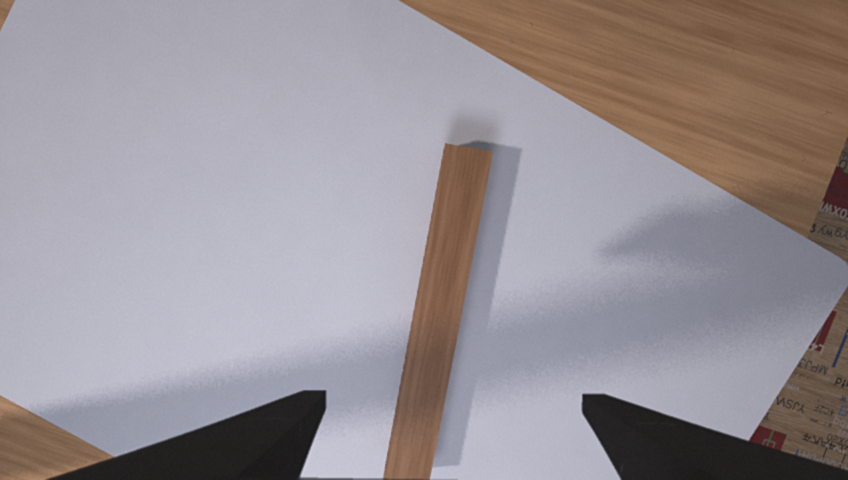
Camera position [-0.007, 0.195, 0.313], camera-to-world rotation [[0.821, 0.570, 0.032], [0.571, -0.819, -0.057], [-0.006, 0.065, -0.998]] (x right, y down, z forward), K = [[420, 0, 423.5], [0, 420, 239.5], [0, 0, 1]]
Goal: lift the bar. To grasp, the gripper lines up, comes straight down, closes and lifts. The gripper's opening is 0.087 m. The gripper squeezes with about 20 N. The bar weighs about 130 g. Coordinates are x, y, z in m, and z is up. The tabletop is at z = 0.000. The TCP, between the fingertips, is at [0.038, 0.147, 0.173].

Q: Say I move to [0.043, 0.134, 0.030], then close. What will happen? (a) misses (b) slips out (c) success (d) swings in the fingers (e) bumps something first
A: a

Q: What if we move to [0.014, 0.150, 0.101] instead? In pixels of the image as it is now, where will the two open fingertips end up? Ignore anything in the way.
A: [325, 307] and [495, 309]
